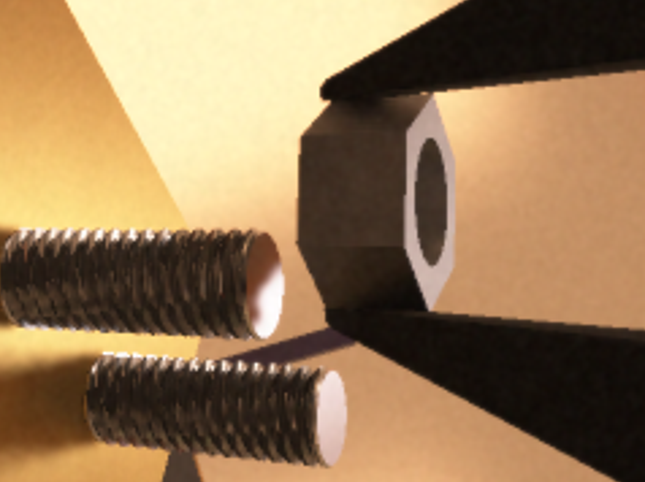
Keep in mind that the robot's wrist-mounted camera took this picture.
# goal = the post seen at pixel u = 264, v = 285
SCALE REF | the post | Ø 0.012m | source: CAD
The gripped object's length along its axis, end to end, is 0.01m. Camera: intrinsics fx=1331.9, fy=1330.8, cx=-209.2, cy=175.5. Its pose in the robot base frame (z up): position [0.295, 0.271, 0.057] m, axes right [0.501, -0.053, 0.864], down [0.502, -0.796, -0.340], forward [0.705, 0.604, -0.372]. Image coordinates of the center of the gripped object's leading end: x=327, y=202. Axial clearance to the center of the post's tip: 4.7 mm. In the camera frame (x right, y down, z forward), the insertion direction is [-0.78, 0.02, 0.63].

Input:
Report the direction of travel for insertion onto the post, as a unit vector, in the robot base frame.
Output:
[0.07, 0.40, -0.91]

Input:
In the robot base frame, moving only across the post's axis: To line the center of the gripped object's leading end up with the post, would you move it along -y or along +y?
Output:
-y

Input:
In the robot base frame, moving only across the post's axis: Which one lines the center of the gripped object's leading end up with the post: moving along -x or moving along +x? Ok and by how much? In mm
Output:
0.7 mm -x

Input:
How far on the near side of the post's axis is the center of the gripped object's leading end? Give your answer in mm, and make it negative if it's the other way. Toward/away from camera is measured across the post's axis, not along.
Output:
-5.4
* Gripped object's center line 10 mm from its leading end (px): x=429, y=202
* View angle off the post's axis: 71 degrees
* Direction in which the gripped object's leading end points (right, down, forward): [-0.78, 0.02, 0.63]
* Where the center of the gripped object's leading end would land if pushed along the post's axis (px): x=281, y=203
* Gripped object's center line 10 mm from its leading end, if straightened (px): x=429, y=201
